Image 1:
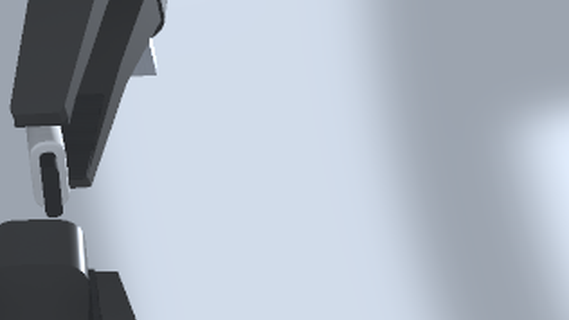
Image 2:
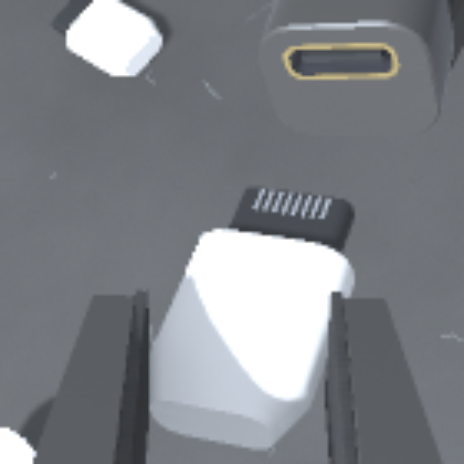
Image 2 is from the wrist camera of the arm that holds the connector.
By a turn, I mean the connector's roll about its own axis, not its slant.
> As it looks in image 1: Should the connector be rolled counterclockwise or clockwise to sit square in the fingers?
Counterclockwise

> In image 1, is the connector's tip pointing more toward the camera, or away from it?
Toward
